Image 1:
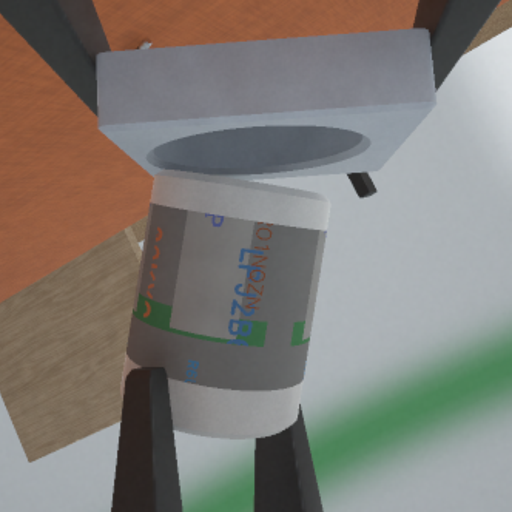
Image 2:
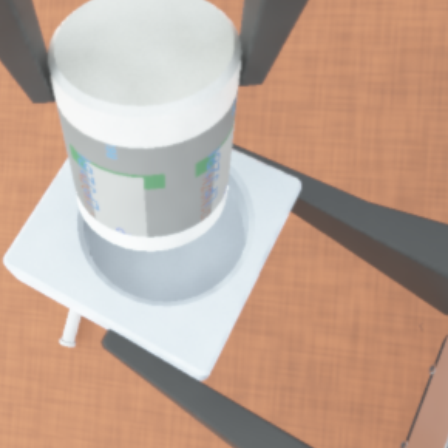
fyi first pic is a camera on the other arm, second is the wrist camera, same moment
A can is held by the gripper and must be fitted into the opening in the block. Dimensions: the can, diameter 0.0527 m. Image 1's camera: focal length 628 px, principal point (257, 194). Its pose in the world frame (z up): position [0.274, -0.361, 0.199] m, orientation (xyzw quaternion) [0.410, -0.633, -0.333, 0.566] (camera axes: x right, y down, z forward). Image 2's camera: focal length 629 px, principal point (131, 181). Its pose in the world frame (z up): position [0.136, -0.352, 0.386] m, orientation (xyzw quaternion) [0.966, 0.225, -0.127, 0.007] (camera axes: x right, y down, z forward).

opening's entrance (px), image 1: (258, 154)
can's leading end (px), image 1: (244, 182)
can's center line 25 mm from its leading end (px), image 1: (231, 265)
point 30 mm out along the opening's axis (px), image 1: (265, 259)
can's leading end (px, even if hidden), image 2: (151, 189)
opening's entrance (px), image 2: (165, 217)
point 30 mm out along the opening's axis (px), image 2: (163, 185)
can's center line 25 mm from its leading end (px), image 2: (149, 143)
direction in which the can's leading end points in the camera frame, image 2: [0.06, 0.61, 0.79]
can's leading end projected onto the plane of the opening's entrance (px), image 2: (152, 196)
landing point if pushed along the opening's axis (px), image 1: (242, 161)
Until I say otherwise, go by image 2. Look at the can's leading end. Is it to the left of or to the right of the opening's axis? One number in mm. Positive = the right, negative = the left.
-4.1
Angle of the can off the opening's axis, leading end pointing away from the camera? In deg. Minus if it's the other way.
-15
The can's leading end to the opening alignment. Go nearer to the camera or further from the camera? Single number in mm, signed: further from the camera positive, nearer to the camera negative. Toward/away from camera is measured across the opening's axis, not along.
-8.4
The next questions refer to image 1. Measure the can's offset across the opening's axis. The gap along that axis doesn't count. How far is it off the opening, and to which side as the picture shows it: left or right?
4.7 mm to the left
